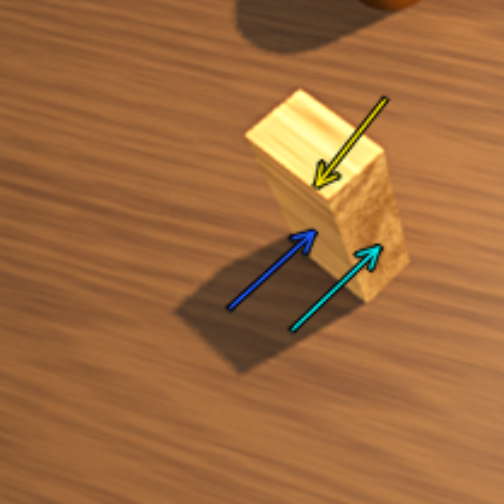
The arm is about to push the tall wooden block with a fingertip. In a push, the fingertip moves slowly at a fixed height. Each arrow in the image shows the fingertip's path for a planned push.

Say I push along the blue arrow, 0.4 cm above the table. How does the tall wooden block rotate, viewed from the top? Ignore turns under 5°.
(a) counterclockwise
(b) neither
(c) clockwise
c
